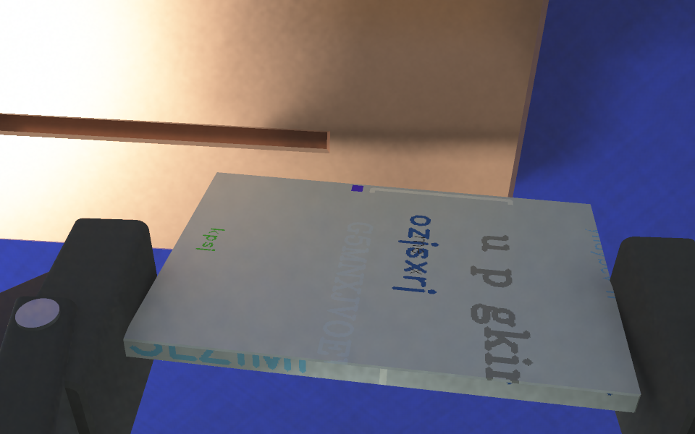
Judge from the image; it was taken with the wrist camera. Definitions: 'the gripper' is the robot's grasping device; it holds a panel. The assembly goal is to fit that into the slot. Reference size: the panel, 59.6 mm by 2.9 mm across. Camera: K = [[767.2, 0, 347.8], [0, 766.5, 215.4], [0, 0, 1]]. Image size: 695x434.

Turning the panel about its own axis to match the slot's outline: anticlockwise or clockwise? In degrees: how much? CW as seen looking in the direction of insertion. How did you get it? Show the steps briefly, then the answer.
Across its leading end, its midline runs from (217, 179) to (588, 211)
Matched to the slot, that would run from (217, 177) to (588, 212)
So it's rolled about 1° anticlockwise
=> 1° clockwise

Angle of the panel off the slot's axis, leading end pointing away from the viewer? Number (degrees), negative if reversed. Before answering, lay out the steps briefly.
Leading end at (398, 194)
30 mm back along its center line: (381, 313)
If it were straight, that would be at (396, 324)
The difference has a component of 6.4 px toward the viewer
At about 5.96 px/mm, that's 6.4 / 5.96 = 1.1 mm
Its tail end leans asin(1.1 / 30) = 2° that way, so its leading end points away from the viewer
=> +2

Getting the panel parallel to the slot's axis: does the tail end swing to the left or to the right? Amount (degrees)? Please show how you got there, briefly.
Leading end at (398, 194)
30 mm back along its center line: (381, 313)
If it were straight, that would be at (396, 324)
The difference has a component of 18.7 px to the left
At about 7.68 px/mm, that's 18.7 / 7.68 = 2.4 mm
Its tail end leans asin(2.4 / 30) = 5° that way, so its leading end points to the right
=> 5° right
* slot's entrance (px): (150, 132)
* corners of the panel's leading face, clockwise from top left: (217, 171), (590, 203), (586, 219), (218, 186)
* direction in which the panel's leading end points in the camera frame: [0.13, -0.52, 0.84]
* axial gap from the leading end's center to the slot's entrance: 9.6 mm
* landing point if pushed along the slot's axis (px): (399, 163)
